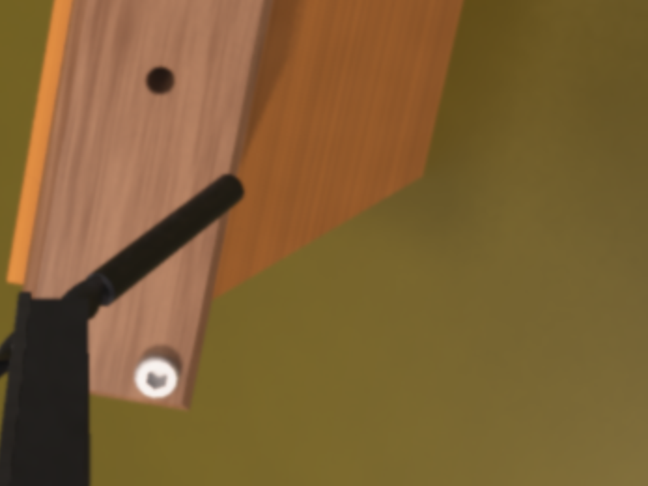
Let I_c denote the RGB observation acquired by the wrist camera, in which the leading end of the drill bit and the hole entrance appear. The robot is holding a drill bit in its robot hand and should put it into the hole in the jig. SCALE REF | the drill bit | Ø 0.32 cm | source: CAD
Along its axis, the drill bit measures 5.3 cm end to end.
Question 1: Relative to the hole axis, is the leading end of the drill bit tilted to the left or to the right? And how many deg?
Right, 34 degrees
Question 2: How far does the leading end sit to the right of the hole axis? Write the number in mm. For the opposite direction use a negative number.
6
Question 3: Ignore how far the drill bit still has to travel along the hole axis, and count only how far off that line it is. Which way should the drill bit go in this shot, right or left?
It should go left.
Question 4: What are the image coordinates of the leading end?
(232, 187)
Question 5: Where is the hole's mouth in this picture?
(160, 80)
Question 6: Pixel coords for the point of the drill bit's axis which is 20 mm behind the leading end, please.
(123, 271)
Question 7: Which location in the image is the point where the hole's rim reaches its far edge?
(163, 93)
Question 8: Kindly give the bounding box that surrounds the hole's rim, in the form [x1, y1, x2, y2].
[146, 67, 174, 94]
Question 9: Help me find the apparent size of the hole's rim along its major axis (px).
28 px
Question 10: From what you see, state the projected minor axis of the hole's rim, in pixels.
27 px
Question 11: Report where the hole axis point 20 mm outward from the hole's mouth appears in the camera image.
(167, 140)
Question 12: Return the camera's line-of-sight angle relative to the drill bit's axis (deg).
38 degrees
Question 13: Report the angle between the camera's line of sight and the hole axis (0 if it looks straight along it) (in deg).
19 degrees
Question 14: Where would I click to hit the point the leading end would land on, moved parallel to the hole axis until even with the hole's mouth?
(209, 79)
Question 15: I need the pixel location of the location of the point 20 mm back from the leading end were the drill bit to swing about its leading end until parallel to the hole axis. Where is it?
(252, 281)
